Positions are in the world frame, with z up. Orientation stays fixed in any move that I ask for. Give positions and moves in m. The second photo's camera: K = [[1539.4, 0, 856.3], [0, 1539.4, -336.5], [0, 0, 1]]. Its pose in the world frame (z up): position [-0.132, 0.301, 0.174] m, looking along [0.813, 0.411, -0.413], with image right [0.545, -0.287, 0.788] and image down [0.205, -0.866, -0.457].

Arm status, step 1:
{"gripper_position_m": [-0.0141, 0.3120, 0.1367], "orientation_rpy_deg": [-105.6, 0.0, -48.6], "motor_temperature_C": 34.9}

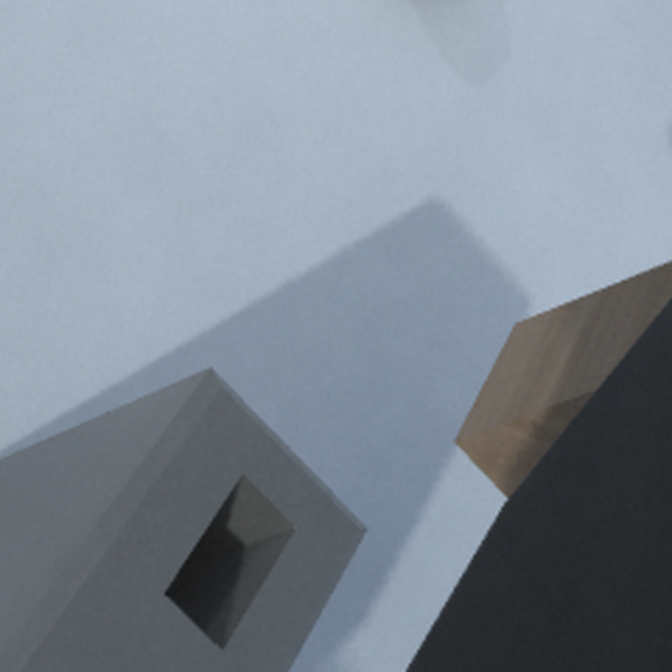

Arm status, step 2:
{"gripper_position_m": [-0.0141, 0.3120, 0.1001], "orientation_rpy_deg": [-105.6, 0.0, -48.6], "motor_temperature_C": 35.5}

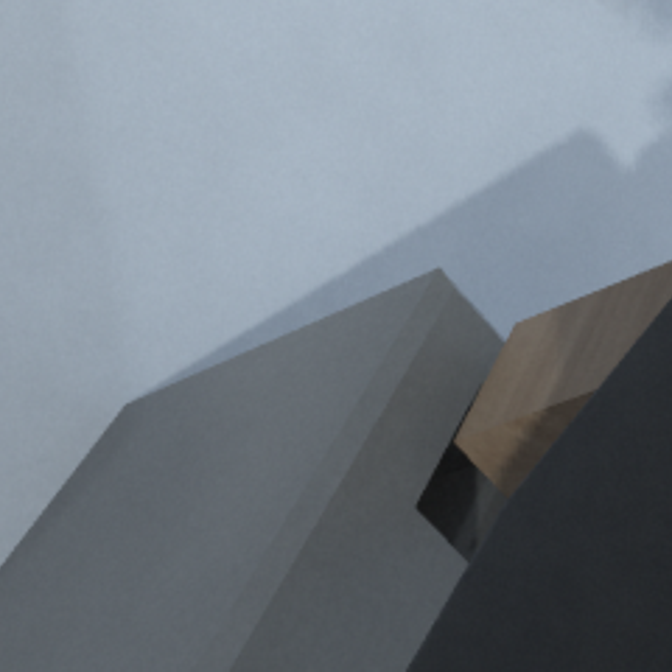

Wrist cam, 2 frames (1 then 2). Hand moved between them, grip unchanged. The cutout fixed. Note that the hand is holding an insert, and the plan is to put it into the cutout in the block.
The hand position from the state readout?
[-0.0141, 0.3120, 0.1001]

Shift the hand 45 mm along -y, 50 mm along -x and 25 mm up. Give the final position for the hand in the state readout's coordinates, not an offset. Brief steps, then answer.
Now at [-0.0141, 0.3120, 0.1001]
Move by [-0.0500, -0.0450, 0.0250]
x: -0.0141 - 0.0500 = -0.0641
y: 0.3120 - 0.0450 = 0.2670
z: 0.1001 + 0.0250 = 0.1251
=> [-0.0641, 0.2670, 0.1251]

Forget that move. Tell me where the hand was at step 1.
[-0.0141, 0.3120, 0.1367]
